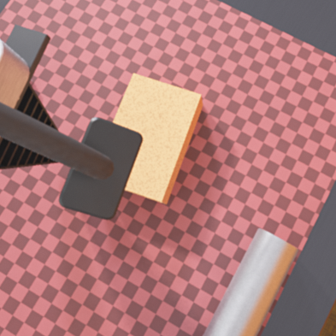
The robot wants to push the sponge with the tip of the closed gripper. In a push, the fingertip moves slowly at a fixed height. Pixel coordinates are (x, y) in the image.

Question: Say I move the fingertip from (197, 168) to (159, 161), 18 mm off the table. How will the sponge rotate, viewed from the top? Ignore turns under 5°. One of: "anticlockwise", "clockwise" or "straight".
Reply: clockwise

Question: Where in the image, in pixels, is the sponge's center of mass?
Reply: (150, 138)

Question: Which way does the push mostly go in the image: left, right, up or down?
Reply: left
